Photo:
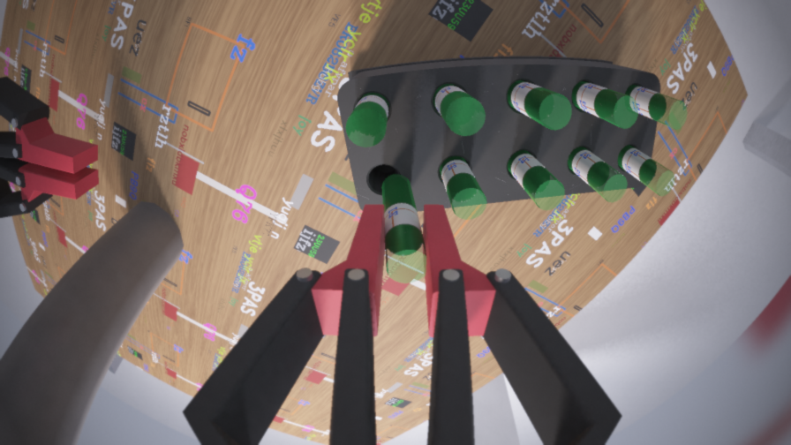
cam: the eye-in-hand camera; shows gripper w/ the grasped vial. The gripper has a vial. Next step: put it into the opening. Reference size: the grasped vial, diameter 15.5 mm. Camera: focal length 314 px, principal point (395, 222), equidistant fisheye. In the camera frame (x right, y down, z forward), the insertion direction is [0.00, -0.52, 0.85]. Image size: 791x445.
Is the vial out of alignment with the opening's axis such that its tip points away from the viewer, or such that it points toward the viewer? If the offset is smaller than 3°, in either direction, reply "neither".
neither

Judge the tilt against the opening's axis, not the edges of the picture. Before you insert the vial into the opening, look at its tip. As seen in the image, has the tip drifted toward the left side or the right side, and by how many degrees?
The left side, 3.3 degrees

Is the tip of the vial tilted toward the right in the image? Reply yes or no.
no

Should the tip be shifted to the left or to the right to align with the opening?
left

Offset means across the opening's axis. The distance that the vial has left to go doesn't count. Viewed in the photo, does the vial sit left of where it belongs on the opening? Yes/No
No

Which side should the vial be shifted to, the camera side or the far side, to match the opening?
The camera side, 3.5 mm.
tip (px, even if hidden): (396, 186)
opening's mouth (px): (384, 179)
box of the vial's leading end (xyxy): [383, 174, 409, 198]
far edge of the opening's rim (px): (383, 193)
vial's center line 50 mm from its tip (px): (403, 239)
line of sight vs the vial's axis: 25.1°
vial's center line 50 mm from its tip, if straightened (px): (396, 239)
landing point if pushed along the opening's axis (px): (396, 186)
